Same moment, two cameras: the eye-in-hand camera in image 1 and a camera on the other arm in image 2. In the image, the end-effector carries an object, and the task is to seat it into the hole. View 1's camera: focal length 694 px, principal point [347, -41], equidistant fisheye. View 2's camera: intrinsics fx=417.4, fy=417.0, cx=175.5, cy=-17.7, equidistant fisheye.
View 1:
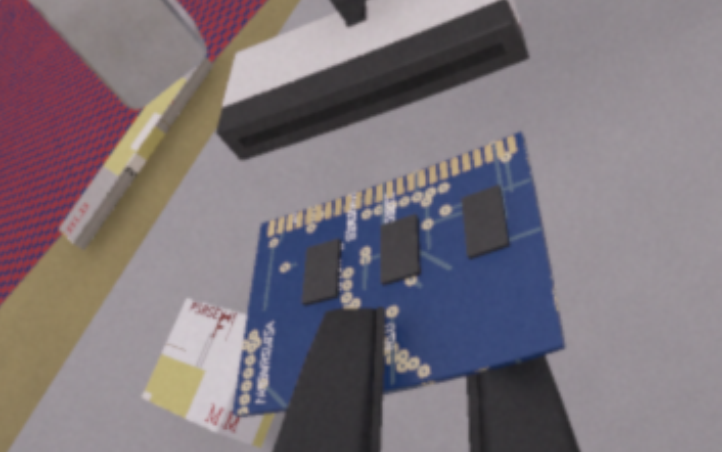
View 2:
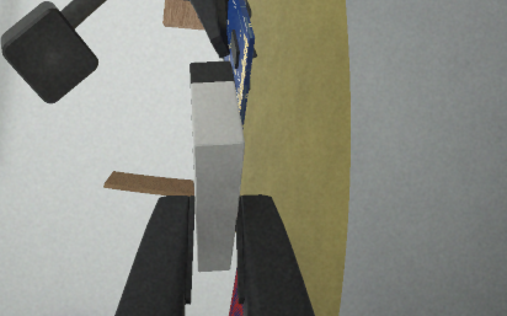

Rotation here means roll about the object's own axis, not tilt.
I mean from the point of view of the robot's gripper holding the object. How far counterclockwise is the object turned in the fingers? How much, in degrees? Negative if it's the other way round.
26
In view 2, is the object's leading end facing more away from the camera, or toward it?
Toward
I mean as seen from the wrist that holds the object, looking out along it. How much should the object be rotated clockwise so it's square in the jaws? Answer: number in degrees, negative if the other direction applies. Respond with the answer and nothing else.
26
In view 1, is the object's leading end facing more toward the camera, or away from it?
Away
